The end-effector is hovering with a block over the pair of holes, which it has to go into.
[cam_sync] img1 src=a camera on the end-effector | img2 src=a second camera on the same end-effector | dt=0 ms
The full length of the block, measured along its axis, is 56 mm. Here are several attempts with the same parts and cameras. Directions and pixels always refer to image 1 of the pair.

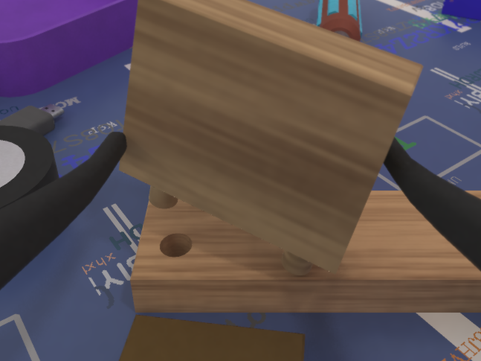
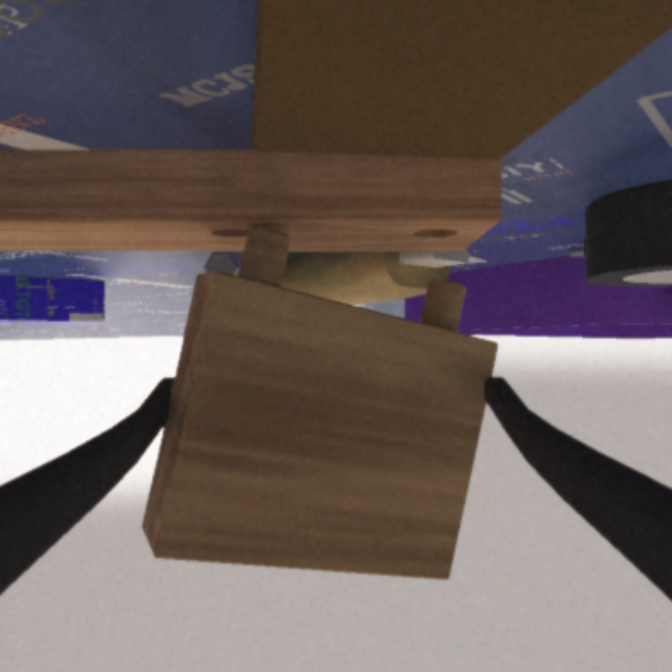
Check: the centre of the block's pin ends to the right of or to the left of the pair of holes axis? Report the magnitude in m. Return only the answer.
0.006 m left
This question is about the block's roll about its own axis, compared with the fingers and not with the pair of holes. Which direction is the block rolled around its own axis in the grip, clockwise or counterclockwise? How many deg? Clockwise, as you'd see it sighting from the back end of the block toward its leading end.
24° clockwise
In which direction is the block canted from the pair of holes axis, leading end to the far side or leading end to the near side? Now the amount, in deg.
1° to the far side
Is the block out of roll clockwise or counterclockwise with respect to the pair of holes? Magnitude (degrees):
24° clockwise

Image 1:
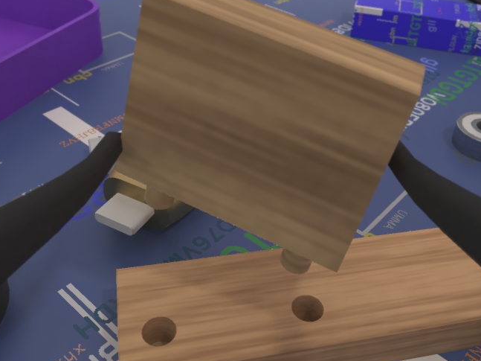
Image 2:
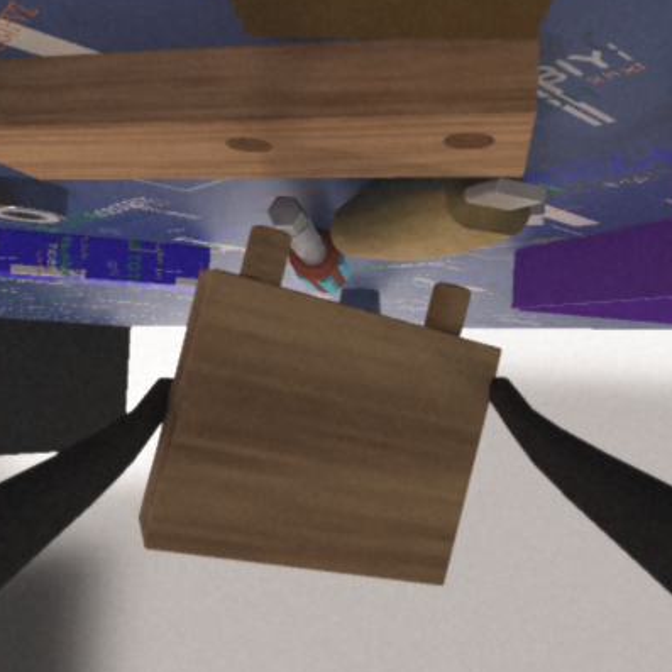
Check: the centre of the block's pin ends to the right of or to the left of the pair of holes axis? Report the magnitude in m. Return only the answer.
0.004 m left
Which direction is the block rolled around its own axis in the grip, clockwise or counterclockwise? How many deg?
20° clockwise
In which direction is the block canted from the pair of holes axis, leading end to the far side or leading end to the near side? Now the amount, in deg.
0°
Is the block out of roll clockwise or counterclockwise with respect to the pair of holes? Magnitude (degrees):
33° clockwise

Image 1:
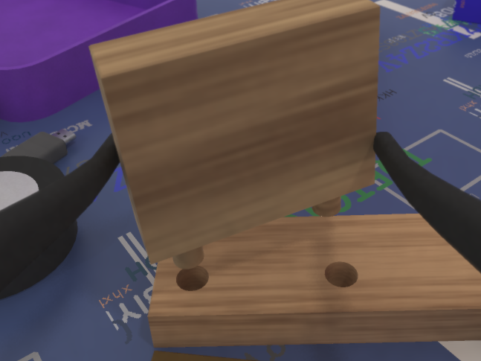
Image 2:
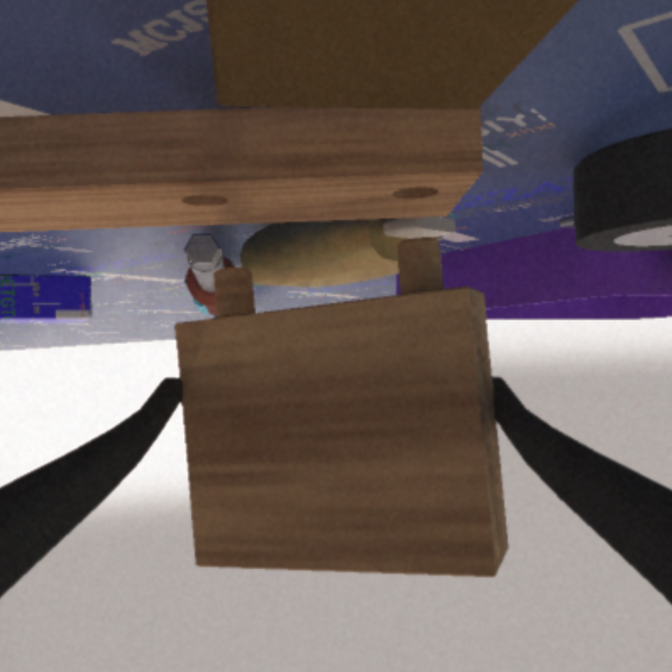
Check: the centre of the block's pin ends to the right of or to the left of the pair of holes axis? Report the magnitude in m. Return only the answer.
0.001 m left
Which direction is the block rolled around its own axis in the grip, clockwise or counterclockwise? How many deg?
22° counterclockwise
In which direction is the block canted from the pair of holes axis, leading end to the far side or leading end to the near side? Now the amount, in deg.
0°
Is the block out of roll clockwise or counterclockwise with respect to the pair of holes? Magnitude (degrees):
22° counterclockwise

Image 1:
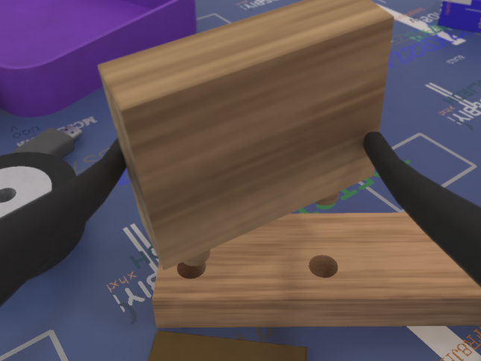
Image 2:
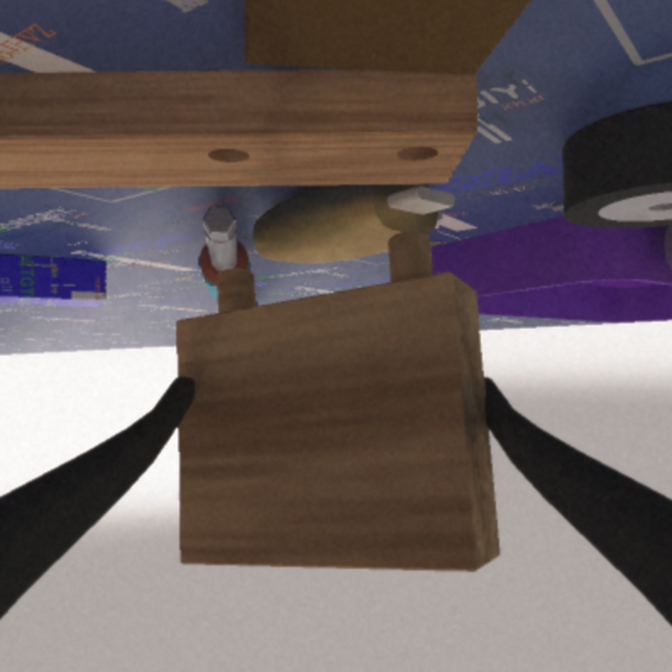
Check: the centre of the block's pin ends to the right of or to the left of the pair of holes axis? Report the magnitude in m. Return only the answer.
0.001 m right
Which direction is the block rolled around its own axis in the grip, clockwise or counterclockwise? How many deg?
27° counterclockwise
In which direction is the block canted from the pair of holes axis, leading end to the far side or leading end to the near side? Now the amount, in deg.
7° to the far side
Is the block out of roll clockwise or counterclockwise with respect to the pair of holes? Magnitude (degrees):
27° counterclockwise

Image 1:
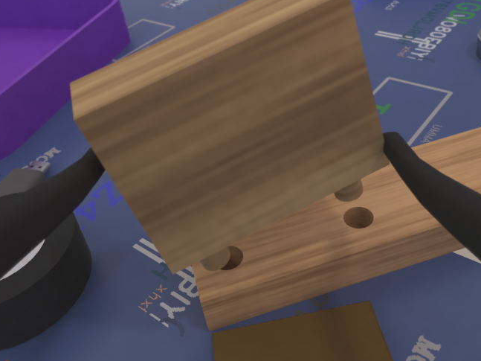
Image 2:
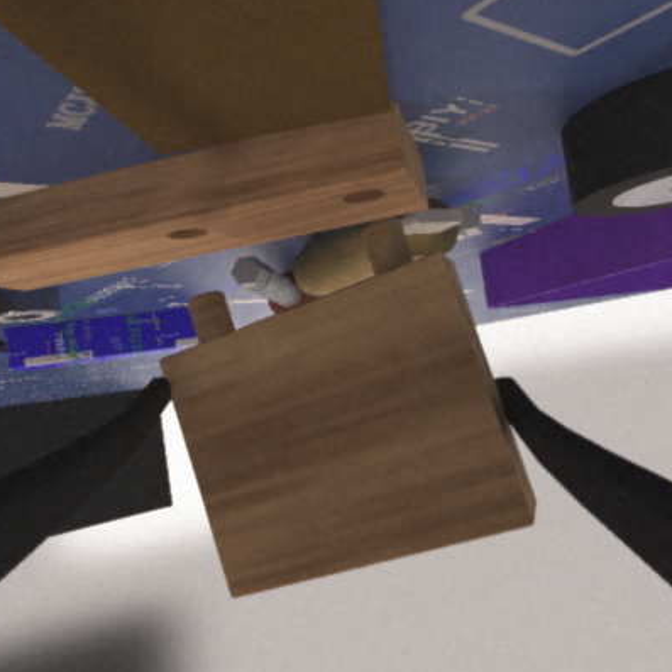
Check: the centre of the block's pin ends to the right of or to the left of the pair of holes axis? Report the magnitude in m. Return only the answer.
0.002 m left
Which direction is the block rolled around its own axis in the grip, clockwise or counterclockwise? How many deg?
19° counterclockwise
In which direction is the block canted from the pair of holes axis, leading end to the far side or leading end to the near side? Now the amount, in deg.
2° to the far side
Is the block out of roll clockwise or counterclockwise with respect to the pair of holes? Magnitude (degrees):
4° counterclockwise

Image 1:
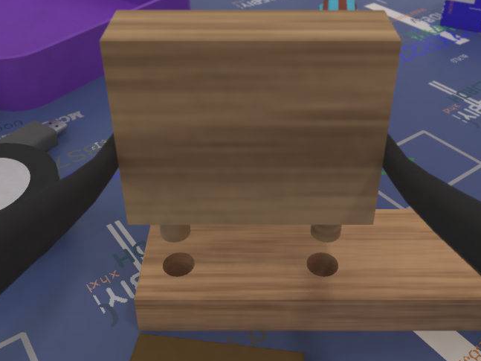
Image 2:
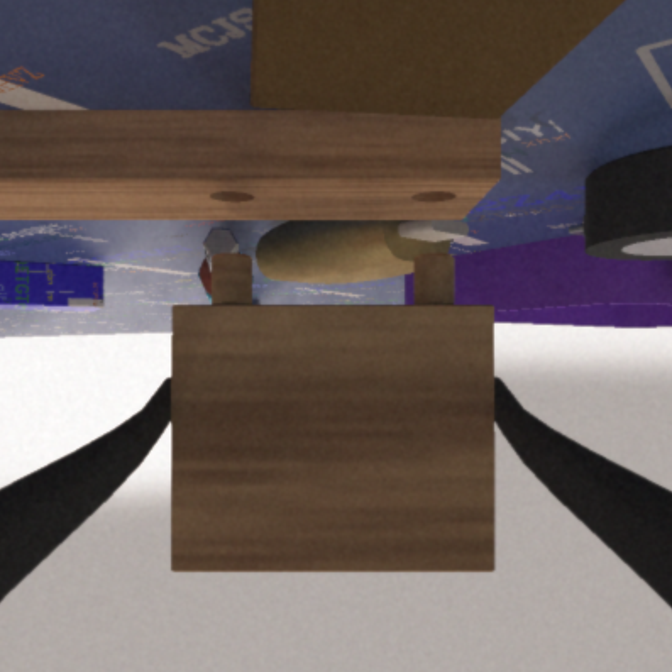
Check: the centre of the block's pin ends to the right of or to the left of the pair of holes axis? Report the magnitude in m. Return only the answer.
0.000 m
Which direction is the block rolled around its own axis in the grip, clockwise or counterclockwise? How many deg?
0°
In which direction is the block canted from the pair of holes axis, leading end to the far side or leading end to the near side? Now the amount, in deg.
0°
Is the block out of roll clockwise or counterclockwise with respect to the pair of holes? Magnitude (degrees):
0°
